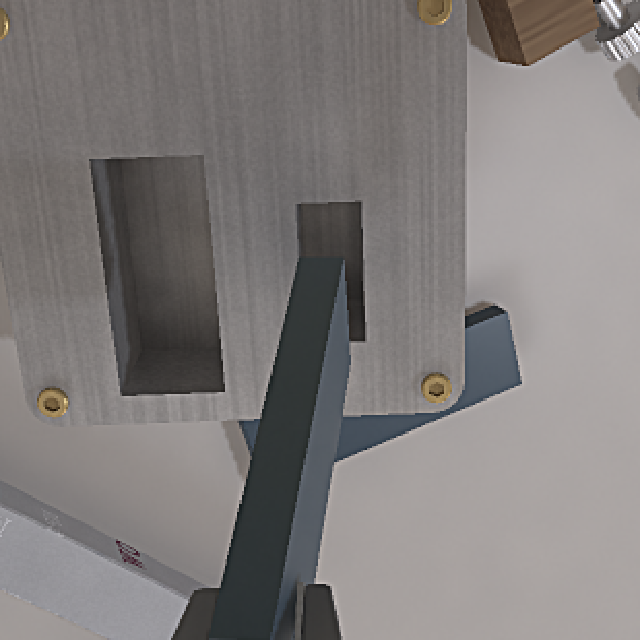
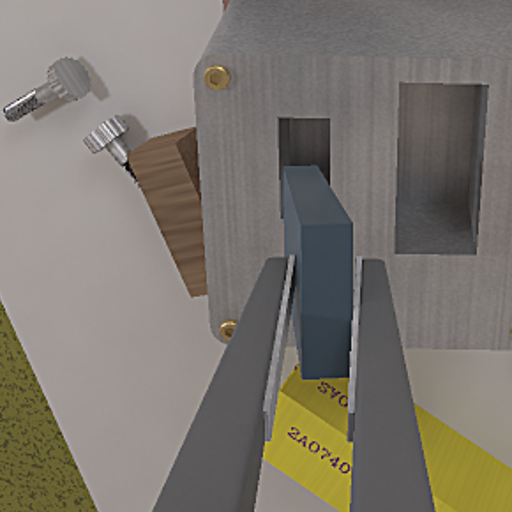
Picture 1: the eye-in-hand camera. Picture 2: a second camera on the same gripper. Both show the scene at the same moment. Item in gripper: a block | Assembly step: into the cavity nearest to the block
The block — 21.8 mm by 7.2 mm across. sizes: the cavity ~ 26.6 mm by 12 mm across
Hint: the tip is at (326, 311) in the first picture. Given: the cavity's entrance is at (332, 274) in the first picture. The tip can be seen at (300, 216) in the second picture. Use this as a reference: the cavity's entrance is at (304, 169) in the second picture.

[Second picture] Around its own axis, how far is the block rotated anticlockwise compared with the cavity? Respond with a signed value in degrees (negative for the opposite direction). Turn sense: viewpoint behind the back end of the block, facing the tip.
0
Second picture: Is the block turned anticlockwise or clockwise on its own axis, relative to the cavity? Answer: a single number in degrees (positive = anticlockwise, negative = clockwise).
0
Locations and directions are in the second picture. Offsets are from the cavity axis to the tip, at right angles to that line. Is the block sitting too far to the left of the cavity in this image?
No
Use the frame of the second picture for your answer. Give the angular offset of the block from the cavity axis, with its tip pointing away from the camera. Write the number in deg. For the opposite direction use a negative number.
+21
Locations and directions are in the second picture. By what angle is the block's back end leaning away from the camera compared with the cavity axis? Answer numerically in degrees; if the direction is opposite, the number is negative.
-21
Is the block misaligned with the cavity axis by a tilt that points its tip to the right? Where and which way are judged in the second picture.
No
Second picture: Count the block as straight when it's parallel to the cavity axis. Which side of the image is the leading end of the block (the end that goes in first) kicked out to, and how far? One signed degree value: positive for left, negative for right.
4°
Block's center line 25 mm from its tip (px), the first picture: (306, 411)
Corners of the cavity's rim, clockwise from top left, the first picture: (295, 204), (361, 201), (366, 341), (303, 343)
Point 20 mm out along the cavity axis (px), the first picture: (331, 306)
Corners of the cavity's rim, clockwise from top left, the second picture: (277, 117), (329, 118), (330, 219), (280, 218)
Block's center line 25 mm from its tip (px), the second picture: (307, 236)
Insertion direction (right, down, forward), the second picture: [-0.02, -0.43, 0.90]
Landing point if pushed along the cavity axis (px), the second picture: (308, 170)
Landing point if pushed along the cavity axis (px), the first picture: (327, 274)
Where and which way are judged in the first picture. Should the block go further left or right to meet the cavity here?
right
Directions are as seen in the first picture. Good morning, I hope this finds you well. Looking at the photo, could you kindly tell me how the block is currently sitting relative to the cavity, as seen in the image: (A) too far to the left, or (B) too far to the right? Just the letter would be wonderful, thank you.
A
